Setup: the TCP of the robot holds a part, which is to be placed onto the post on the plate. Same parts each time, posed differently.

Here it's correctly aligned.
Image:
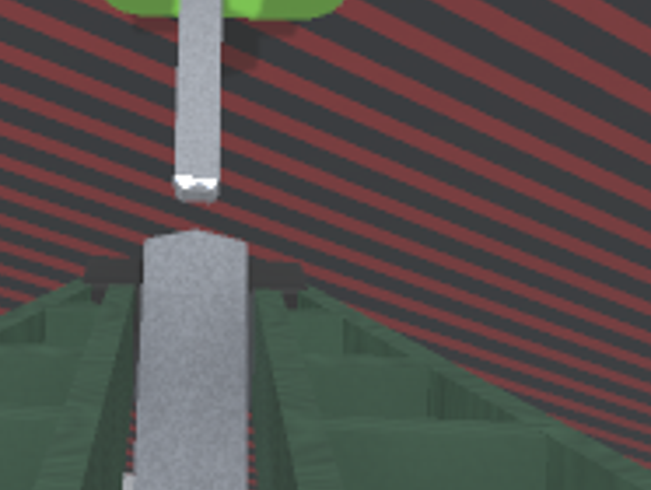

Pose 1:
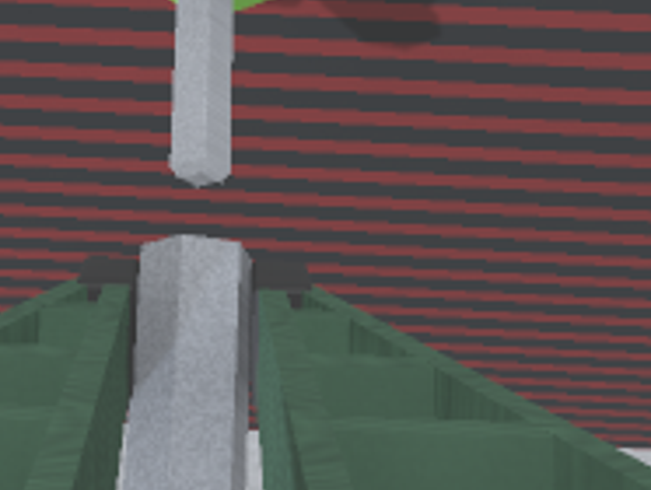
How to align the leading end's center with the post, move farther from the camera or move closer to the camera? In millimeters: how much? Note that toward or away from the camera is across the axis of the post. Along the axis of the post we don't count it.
0.0 mm
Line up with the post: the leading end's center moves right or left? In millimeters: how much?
0.0 mm
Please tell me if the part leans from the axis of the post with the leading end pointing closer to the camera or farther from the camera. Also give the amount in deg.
4° closer
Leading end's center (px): [197, 252]

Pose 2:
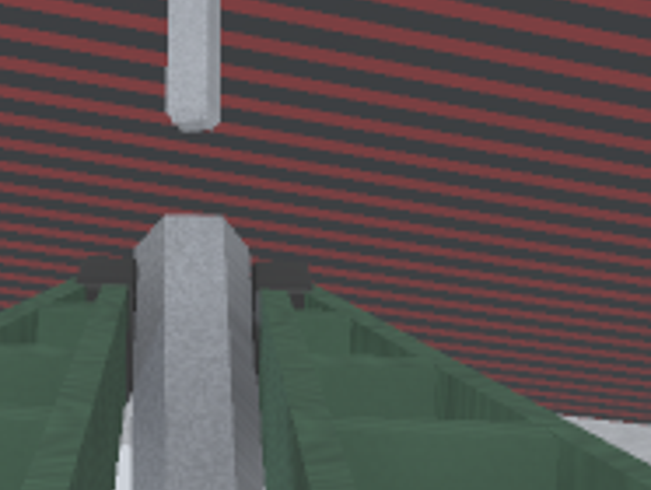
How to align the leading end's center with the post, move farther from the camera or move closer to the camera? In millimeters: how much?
1.9 mm closer
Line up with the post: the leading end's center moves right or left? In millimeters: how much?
0.0 mm
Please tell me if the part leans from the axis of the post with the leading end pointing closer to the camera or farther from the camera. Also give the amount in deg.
20° farther
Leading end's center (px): [191, 246]

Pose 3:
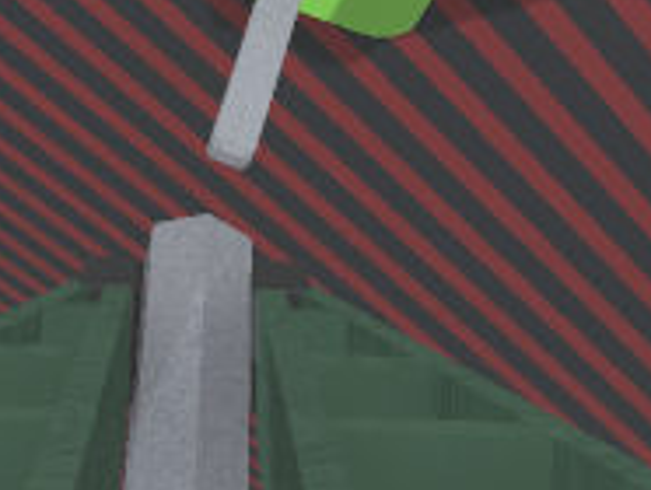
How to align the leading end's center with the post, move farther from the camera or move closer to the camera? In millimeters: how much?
2.0 mm closer
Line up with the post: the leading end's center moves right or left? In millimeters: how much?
0.2 mm right
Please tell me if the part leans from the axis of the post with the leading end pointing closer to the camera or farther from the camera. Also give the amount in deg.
15° farther
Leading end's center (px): [198, 247]

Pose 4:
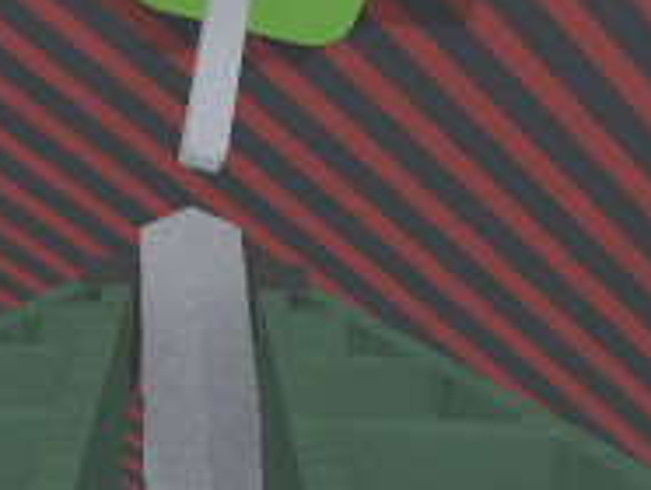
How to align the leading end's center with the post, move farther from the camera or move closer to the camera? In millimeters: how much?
1.7 mm farther
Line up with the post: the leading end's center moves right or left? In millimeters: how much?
0.2 mm left
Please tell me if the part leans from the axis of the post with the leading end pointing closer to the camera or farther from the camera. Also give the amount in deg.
18° farther
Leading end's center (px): [189, 247]

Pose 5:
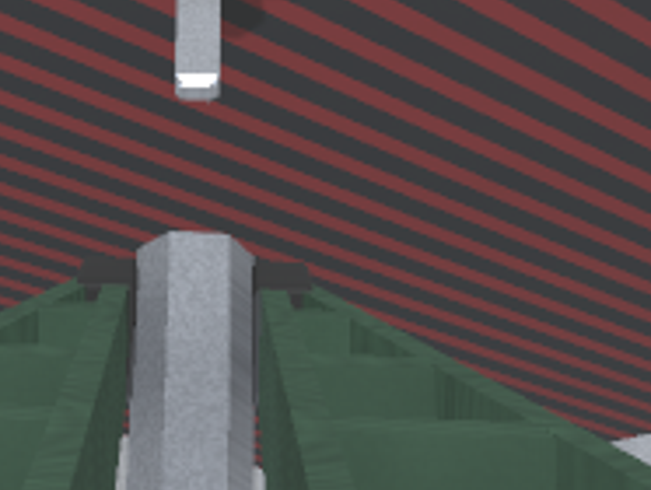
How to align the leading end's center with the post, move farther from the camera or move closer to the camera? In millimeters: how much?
5.5 mm closer
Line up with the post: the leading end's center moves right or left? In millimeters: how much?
0.3 mm left
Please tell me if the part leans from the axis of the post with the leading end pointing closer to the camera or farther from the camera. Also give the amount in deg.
0°
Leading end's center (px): [195, 250]

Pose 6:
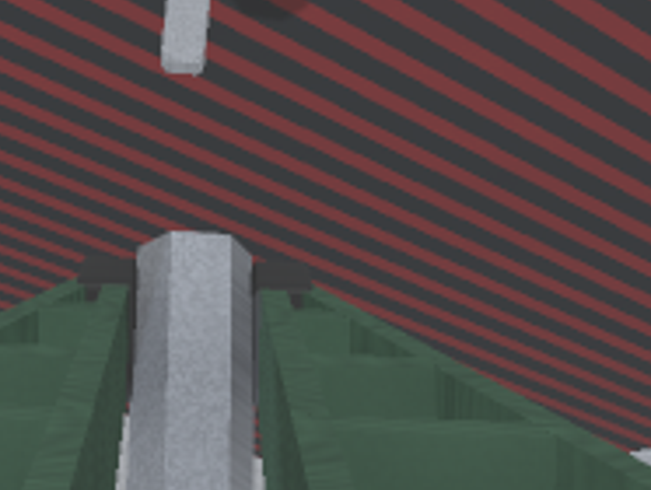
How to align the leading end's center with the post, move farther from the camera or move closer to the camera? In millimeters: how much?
2.1 mm farther
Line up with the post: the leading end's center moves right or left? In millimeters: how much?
4.5 mm left
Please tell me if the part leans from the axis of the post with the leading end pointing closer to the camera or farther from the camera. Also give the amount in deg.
0°
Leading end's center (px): [195, 250]

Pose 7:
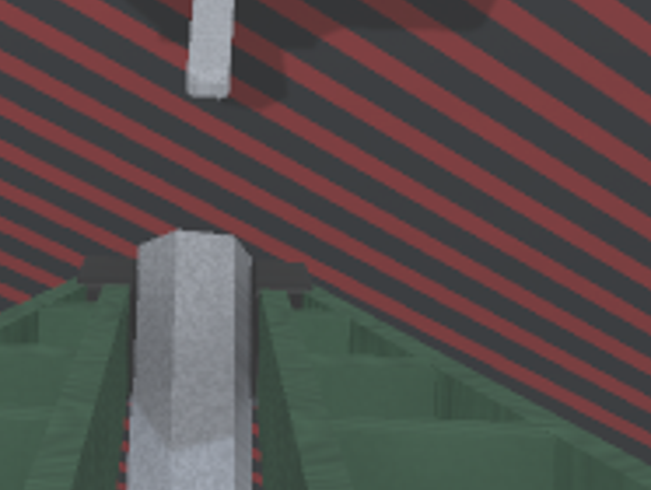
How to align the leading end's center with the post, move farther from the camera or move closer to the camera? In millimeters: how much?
1.4 mm farther
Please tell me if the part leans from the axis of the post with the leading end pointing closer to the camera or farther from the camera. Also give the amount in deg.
8° closer
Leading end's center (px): [195, 250]
